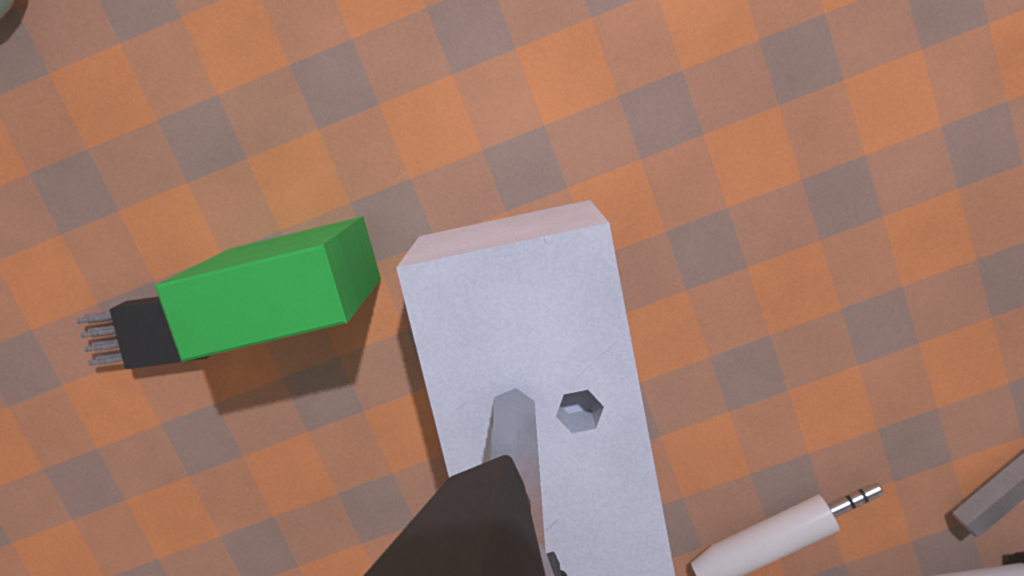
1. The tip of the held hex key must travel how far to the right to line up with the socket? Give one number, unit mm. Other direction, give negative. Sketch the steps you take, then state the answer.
Tip at (513, 408), socket at (579, 411)
Gap along the axis ≈ 1.2 mm
Pushed straight in, it lands at (513, 406)
Its miss has a component of 65.5 px to the left
Scale that way ≈ 5.03 px/mm
Offset = 65.5 / 5.03 = 13.0 mm
Final answer: 13.0
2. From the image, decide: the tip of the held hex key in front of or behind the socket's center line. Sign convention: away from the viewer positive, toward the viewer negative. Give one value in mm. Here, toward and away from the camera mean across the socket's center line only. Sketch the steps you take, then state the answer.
Tip at (513, 408), socket at (579, 411)
Gap along the axis ≈ 1.2 mm
Pushed straight in, it lands at (513, 406)
Its miss has a component of 12.2 px toward the viewer
Scale that way ≈ 4.73 px/mm
Offset = 12.2 / 4.73 = 2.6 mm
Final answer: -2.6
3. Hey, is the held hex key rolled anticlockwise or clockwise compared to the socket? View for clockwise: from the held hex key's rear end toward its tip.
anticlockwise
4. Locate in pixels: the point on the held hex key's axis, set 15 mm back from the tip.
(513, 439)
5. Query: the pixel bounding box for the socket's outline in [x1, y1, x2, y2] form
[556, 390, 603, 432]
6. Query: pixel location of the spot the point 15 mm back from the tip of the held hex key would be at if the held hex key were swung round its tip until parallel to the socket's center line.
(513, 439)
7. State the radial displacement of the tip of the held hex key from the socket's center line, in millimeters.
13.3 mm
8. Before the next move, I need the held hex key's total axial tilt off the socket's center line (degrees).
0 degrees
